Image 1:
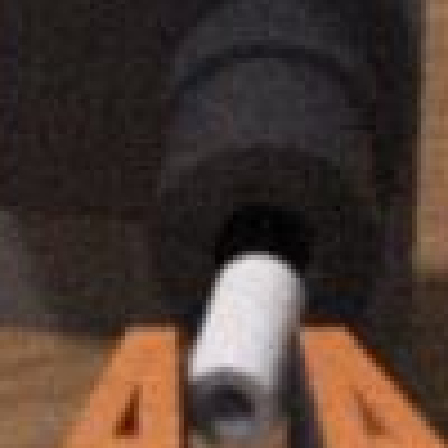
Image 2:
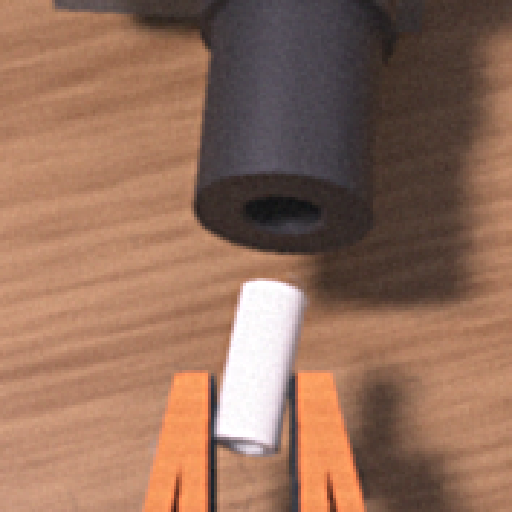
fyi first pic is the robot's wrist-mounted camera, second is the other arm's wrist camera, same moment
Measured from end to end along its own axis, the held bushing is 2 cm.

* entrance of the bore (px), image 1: [264, 253]
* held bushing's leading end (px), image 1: [260, 296]
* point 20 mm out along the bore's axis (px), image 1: [260, 345]
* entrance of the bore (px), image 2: [282, 215]
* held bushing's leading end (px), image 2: [274, 294]
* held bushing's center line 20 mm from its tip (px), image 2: [244, 444]
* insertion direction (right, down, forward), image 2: [0.10, -0.86, 0.49]
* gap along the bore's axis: 11.8 mm
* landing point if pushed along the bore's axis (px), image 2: [281, 212]
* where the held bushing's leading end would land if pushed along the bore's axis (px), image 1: [262, 245]
